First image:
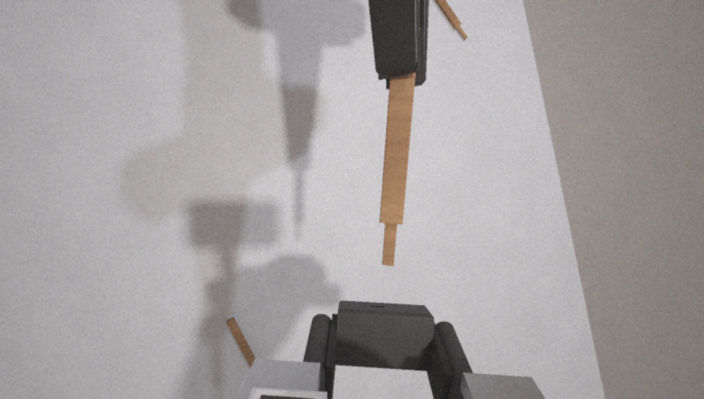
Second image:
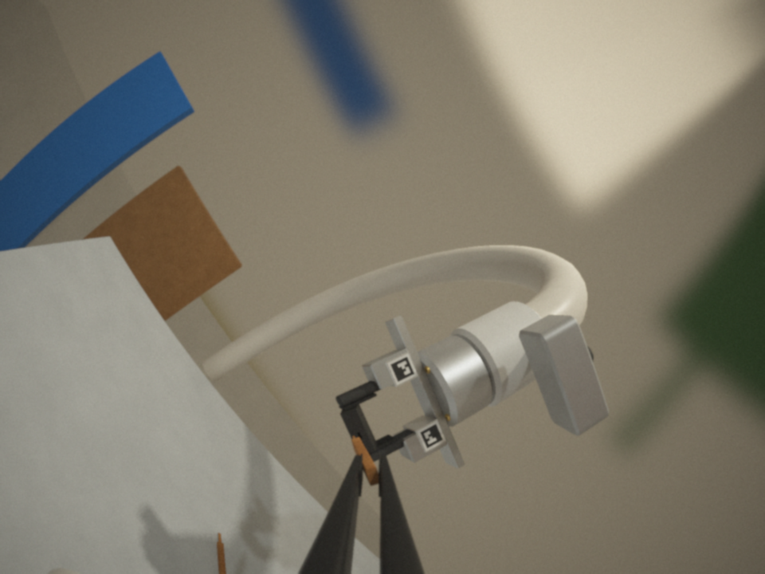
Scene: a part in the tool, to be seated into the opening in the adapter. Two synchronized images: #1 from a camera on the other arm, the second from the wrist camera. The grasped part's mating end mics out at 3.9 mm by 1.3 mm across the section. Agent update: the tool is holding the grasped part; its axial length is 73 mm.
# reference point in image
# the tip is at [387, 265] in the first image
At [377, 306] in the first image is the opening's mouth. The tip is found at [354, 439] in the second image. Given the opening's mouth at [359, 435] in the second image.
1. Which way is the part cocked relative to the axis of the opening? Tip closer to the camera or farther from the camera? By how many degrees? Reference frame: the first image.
Farther, 11°
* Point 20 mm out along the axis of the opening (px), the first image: [380, 244]
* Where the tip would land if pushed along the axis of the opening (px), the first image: [386, 305]
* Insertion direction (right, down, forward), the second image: [0.00, 0.07, 1.00]
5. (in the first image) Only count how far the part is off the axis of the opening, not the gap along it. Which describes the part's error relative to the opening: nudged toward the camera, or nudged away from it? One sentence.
It's nudged away from the camera.
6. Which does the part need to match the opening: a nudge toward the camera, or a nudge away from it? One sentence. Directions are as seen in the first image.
It needs a nudge toward the camera.
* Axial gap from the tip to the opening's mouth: 0.0134 m
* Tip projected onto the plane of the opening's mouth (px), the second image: [355, 432]
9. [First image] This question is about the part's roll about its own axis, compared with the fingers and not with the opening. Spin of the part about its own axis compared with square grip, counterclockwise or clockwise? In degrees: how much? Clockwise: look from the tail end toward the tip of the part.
Hard to tell from this view: probably between 4° counterclockwise and 40° counterclockwise. A closer look or another angle would help.
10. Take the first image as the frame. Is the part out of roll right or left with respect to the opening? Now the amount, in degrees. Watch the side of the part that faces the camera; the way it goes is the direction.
Unclear from this view: probably between 29° left and 8° right. A closer look or another angle would help.
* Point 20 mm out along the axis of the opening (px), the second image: [357, 446]
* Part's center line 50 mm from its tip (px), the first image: [400, 109]
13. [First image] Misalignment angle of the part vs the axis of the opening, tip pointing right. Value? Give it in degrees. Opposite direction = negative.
-2
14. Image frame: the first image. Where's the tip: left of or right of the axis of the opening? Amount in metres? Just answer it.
Right, 0.0027 m
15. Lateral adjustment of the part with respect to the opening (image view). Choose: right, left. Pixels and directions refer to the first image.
Left
